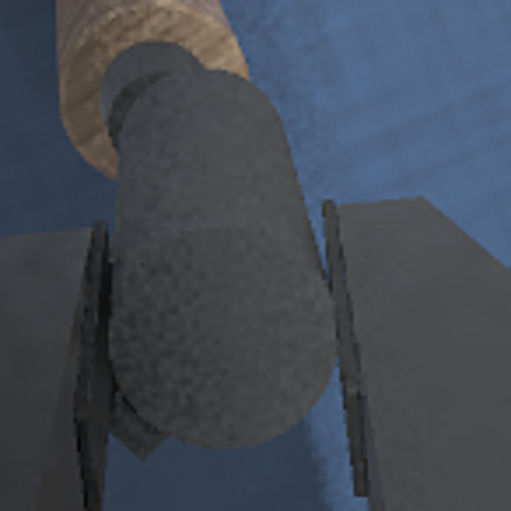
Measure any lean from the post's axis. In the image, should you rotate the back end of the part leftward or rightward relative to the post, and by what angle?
Rightward, 2°
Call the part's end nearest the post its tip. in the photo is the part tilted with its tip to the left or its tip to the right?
right
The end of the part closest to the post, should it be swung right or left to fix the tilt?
It should be swung left.
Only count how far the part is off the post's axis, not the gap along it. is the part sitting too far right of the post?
yes
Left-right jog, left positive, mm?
2.7 mm
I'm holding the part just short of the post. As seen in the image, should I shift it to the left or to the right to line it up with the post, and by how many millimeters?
To the left, 2.7 mm
